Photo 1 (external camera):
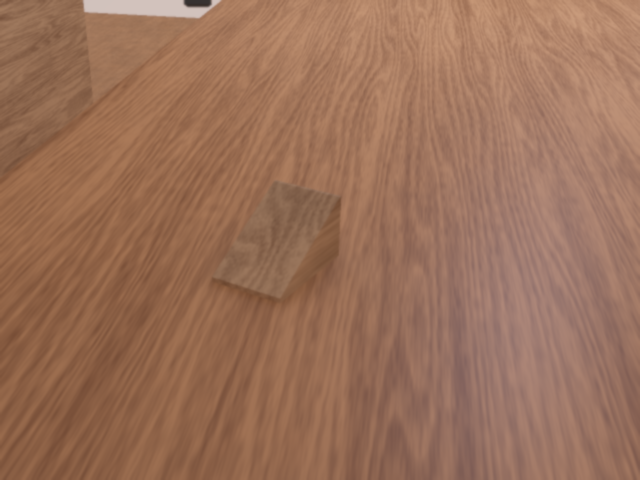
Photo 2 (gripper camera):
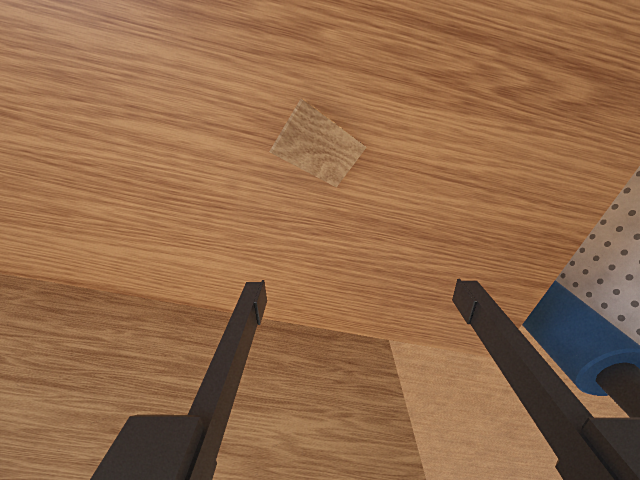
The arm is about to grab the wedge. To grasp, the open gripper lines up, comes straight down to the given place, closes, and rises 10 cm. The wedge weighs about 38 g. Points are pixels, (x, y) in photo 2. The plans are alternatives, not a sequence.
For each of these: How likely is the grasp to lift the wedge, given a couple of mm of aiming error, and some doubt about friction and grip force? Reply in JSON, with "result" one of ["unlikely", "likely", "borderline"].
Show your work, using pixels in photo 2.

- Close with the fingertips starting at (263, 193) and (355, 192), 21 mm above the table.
Way in: clear.
Between the pads: nothing. They close 12 mm short of it.
Answer: {"result": "unlikely"}

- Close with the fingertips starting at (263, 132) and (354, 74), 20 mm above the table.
Way in: clear.
The fingers overlap it by 18 mm from their tips.
They meet a corner or a slope.
That's too steep for friction to hold.
Answer: {"result": "unlikely"}
